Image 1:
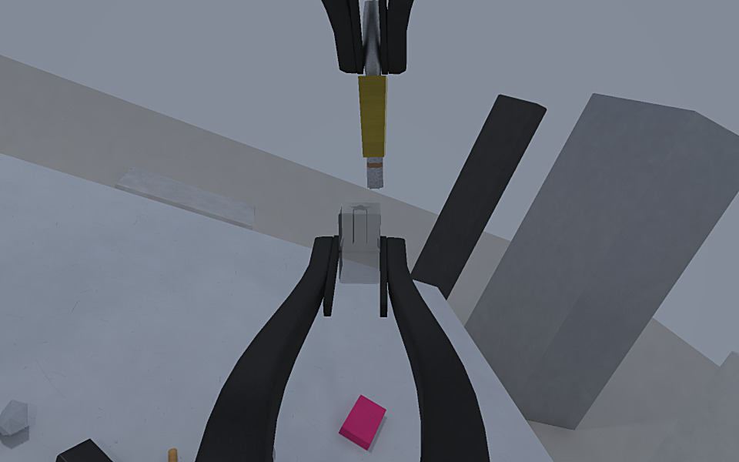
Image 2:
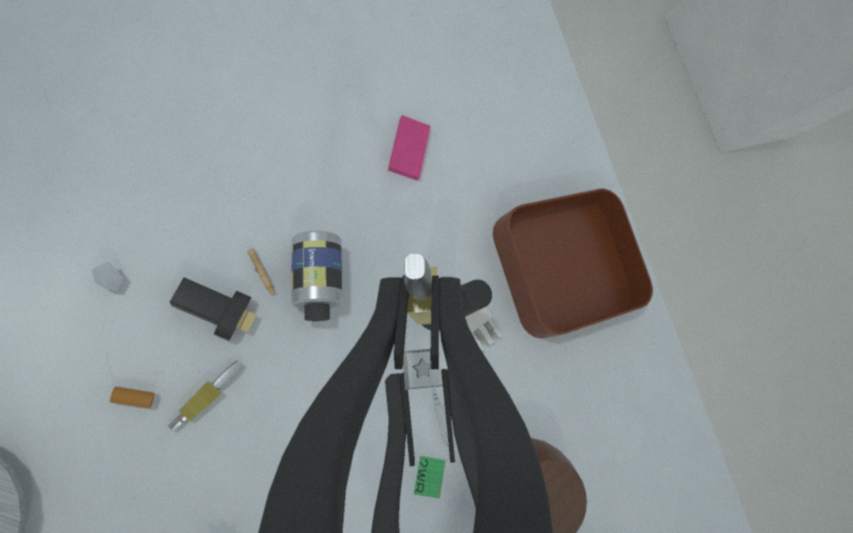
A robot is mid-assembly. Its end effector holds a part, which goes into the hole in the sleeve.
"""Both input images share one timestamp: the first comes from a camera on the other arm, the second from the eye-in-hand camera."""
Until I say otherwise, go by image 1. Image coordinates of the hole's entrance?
(360, 207)
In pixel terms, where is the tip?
(375, 188)
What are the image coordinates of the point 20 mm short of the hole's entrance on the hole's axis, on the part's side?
(360, 152)
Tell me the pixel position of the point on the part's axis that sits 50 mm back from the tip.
(373, 56)
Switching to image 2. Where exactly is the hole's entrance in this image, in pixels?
(422, 368)
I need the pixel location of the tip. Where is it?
(430, 315)
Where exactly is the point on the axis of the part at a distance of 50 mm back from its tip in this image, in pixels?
(420, 283)
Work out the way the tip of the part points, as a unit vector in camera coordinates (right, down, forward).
[0.07, 0.28, 0.96]
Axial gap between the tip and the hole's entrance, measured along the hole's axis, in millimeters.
2.5 mm
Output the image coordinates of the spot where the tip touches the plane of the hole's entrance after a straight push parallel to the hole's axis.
(430, 315)
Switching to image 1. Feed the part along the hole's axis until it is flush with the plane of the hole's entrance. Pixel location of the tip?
(374, 193)
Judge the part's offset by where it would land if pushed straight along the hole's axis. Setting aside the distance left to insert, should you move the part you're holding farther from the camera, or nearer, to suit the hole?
Nearer
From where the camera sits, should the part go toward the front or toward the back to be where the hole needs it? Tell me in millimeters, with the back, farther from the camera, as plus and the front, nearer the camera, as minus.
-20.4 mm
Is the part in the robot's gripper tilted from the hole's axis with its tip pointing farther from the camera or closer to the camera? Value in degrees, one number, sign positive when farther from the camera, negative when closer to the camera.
-5
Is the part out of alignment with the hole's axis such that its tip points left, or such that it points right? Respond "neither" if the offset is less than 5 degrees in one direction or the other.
neither
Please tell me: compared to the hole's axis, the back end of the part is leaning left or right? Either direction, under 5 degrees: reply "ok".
ok
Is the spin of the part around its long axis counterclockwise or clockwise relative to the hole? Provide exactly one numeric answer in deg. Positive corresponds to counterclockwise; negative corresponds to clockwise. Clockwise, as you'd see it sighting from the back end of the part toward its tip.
-4
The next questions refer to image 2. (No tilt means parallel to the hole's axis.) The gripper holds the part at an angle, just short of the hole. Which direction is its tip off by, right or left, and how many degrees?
Right, 2 degrees
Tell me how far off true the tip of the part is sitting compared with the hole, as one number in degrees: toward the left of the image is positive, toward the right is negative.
-2°
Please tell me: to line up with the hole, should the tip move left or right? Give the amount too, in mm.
left, 3.2 mm
